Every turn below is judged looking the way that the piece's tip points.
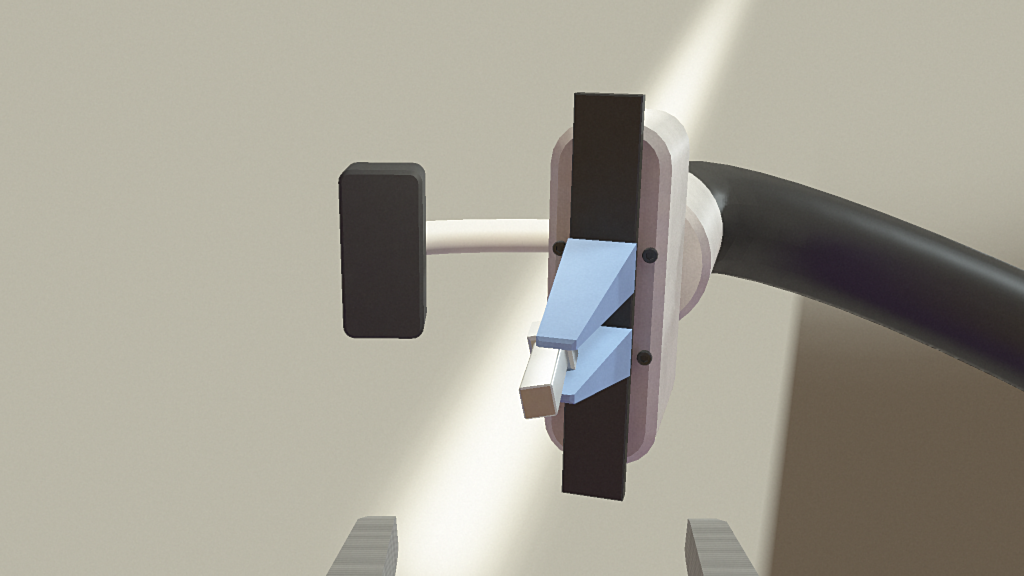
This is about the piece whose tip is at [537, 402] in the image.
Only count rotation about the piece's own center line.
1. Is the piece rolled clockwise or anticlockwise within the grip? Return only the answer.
clockwise
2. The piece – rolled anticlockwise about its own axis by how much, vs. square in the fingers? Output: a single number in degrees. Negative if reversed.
-12
